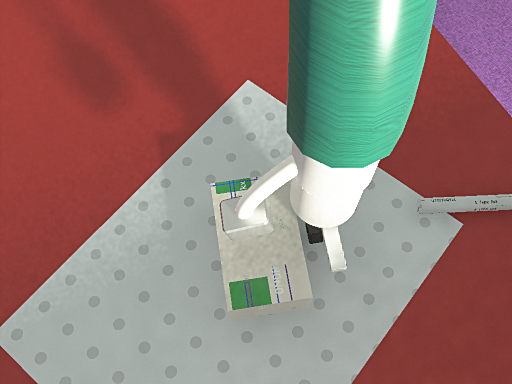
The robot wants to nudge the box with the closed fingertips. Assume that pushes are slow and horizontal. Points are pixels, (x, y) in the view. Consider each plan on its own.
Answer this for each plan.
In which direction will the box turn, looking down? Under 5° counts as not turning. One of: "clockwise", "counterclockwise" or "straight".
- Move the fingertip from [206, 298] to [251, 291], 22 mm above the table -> counterclockwise
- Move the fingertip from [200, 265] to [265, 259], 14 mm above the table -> counterclockwise
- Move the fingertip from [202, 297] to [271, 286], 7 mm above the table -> counterclockwise
